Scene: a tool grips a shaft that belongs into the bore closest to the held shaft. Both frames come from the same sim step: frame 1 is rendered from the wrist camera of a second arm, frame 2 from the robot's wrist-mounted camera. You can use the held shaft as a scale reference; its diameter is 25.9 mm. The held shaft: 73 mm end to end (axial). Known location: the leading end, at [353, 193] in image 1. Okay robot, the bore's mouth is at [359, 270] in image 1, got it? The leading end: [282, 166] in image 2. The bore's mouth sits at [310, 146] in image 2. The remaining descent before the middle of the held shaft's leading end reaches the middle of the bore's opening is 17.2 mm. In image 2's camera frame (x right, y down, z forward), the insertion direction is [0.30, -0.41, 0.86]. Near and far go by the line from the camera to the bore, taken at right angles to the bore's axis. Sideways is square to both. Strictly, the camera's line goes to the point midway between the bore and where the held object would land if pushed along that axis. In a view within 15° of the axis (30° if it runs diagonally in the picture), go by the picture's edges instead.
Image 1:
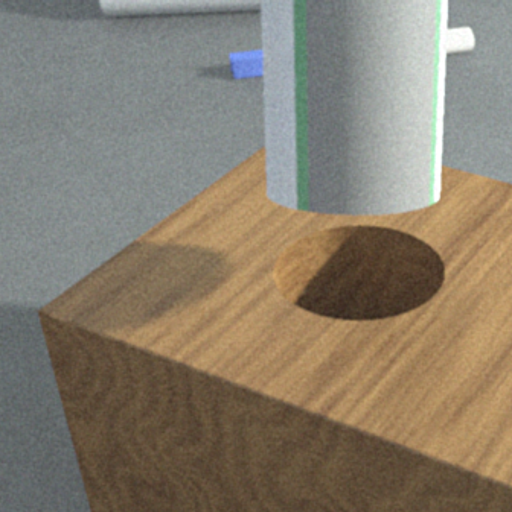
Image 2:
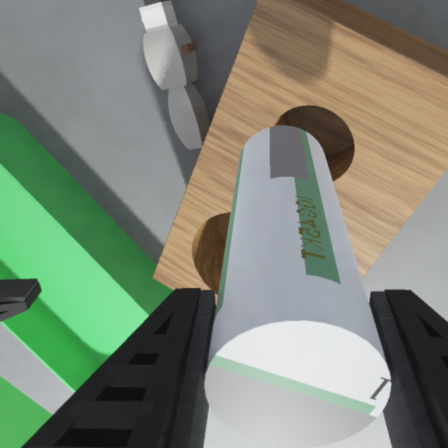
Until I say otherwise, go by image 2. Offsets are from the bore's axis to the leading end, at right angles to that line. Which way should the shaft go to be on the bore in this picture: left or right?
right
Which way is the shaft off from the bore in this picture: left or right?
left
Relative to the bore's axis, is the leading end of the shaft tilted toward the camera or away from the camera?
Away
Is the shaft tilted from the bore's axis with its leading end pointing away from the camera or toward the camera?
Away
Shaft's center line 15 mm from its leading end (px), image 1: [353, 90]
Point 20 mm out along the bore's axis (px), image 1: [357, 160]
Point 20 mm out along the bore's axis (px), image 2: [297, 173]
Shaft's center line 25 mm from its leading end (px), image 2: [284, 211]
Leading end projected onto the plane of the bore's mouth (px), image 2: [295, 144]
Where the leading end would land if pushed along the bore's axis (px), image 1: [355, 288]
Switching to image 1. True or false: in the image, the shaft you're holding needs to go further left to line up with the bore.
False
